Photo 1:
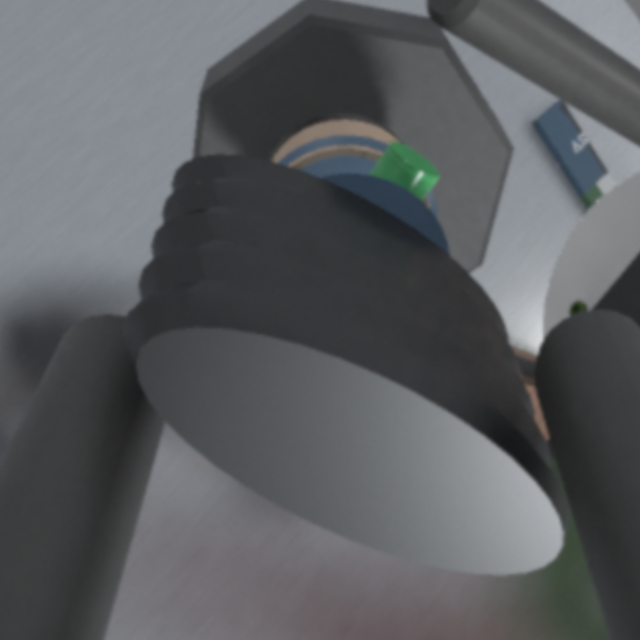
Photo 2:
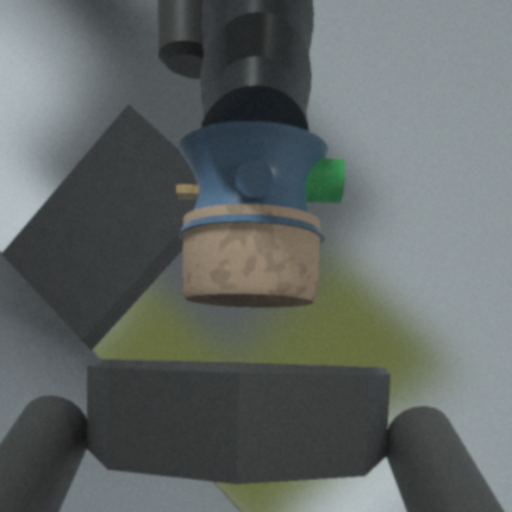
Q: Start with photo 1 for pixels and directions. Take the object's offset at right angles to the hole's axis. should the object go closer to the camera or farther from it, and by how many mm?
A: farther from the camera, 3.1 mm
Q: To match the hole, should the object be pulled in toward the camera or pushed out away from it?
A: Pushed out
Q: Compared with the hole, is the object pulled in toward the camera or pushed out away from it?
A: Pulled in
